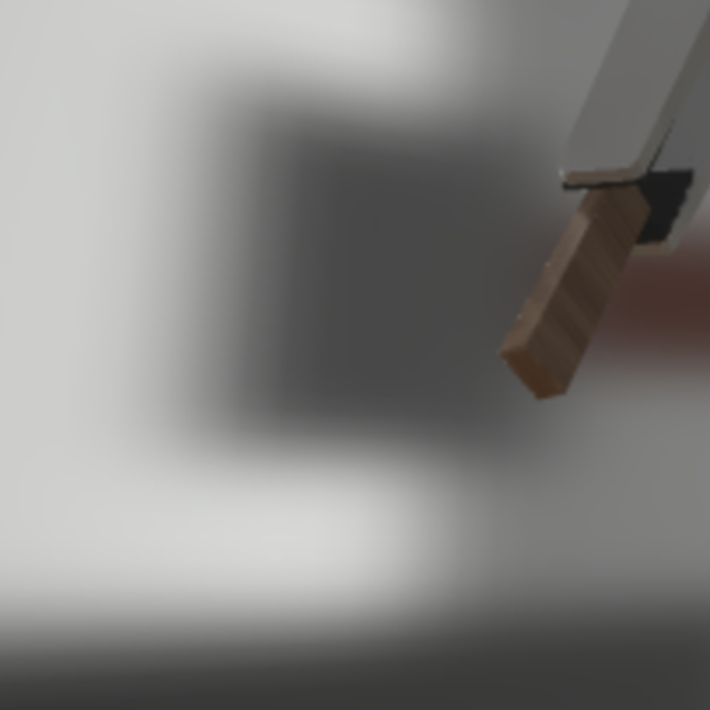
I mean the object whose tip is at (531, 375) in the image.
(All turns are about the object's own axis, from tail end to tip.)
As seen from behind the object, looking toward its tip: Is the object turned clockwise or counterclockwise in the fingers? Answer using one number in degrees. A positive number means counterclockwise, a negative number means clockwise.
-12
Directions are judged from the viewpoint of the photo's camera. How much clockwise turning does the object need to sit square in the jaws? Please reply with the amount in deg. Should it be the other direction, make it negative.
12
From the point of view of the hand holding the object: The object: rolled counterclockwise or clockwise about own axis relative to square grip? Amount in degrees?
12° clockwise
